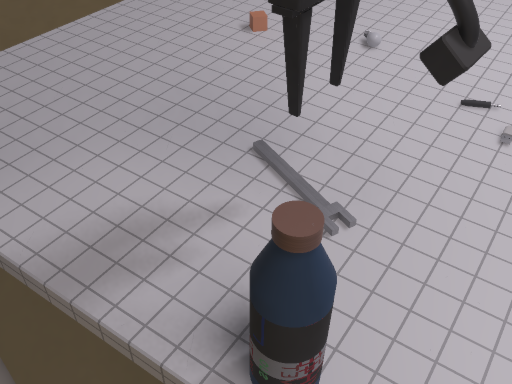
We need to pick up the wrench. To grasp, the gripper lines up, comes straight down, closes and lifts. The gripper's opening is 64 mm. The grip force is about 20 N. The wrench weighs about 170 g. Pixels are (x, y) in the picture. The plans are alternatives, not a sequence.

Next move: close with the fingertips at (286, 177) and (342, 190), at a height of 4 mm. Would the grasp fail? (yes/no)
yes

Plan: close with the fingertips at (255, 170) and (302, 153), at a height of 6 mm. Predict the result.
It's held firmly, and lifts cleanly.

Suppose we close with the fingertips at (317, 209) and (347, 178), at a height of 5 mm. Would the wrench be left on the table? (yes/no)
yes
